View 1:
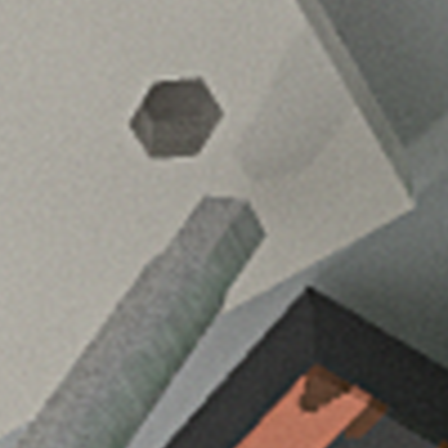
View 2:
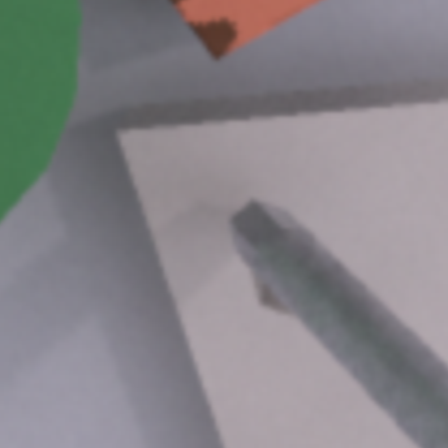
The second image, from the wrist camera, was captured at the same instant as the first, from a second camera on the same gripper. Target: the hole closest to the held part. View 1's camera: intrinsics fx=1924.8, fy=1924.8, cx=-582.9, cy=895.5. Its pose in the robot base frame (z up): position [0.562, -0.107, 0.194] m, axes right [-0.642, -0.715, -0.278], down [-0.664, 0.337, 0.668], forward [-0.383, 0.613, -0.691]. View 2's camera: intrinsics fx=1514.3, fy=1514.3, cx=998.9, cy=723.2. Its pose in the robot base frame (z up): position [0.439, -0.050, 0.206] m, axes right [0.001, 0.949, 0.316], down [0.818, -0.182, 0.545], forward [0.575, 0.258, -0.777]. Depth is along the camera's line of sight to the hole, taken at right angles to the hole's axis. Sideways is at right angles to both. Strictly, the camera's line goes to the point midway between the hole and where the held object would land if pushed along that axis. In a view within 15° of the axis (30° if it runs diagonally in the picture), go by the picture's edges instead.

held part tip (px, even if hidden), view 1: (225,228)
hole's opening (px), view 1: (175,119)
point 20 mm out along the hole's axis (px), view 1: (174,215)
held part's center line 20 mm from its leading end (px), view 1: (137,352)
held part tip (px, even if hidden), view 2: (260,230)
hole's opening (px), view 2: (286,285)
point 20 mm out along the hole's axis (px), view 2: (276,344)
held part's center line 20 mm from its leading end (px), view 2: (324,294)
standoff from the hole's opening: 0.0070 m
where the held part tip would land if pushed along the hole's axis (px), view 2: (264,212)
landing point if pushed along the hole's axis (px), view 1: (224,195)
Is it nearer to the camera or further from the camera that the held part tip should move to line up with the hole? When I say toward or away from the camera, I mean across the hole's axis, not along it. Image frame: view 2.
further
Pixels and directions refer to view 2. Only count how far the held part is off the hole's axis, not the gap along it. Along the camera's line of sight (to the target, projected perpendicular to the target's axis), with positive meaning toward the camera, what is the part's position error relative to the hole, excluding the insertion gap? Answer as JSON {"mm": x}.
{"mm": 7.7}
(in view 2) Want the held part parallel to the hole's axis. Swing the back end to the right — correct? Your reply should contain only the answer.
no
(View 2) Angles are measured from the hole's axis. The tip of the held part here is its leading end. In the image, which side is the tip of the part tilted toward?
Left
